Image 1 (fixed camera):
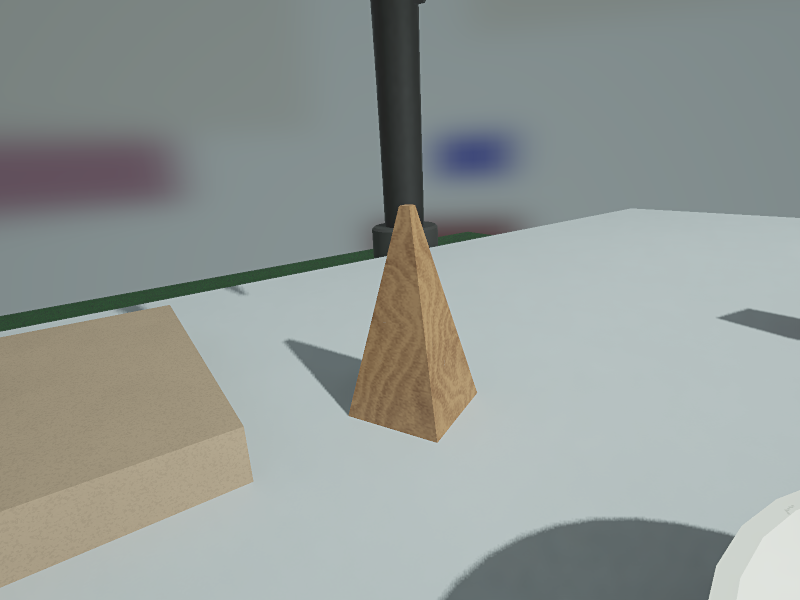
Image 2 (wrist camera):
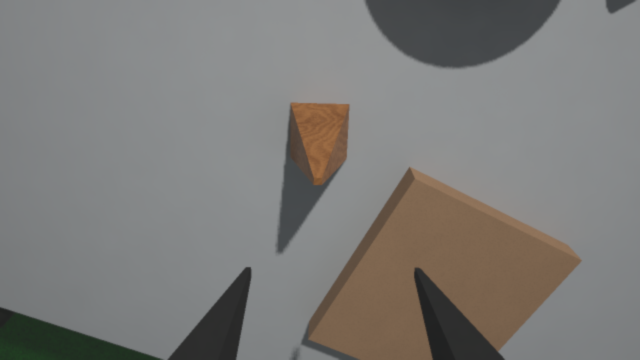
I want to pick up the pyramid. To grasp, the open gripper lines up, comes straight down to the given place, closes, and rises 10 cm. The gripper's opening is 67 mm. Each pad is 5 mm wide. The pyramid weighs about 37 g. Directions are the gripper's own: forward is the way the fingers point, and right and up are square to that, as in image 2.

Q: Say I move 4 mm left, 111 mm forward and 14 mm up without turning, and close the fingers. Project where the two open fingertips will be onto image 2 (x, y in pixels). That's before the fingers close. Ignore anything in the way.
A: [270, 145] and [376, 145]

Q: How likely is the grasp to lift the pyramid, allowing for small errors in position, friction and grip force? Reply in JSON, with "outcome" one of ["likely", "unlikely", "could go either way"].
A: {"outcome": "likely"}

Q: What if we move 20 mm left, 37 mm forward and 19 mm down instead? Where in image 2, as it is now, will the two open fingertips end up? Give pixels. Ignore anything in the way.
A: [225, 257] and [358, 258]

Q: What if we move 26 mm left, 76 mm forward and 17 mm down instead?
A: [227, 215] and [342, 216]

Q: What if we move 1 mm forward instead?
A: [251, 268] and [413, 269]

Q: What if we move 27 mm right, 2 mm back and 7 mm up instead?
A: [316, 260] and [483, 261]
